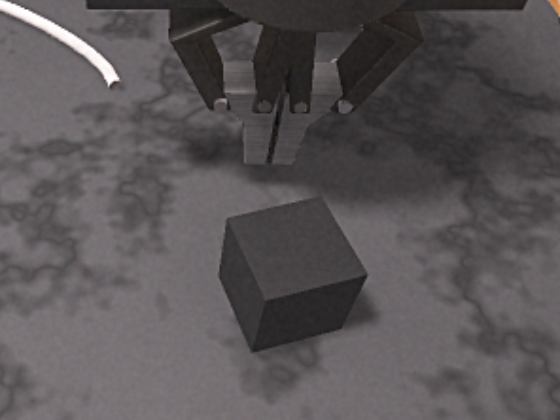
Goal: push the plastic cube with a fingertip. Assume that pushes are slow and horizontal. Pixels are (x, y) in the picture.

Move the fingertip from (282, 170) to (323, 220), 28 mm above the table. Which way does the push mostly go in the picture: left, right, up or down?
down

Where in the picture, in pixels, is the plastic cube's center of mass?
(285, 275)

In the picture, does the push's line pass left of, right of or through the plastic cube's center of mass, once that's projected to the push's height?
Right of it

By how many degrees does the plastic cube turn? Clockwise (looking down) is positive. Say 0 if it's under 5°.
28
